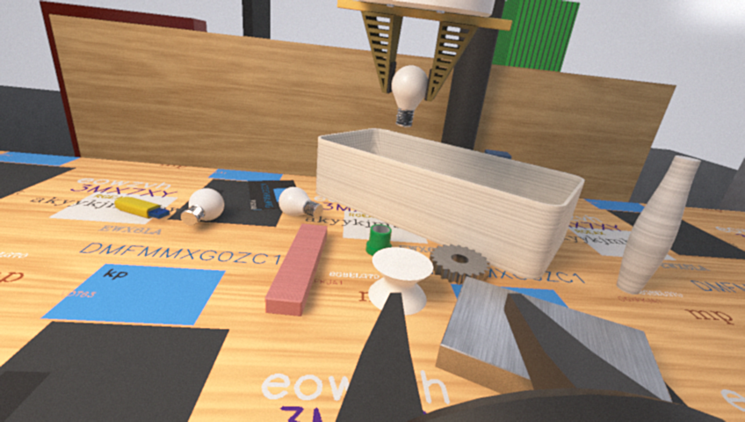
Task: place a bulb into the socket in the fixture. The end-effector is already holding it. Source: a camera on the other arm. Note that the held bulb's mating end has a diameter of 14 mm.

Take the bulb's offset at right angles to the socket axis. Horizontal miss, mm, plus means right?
7.6 mm

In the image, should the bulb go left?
Yes

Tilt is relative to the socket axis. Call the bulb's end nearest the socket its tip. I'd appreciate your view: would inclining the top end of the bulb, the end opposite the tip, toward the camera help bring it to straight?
No

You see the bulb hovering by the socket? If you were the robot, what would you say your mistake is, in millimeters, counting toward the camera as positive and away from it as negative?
-31.3 mm

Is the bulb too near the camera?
No

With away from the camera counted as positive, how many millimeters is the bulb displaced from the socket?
31.3 mm
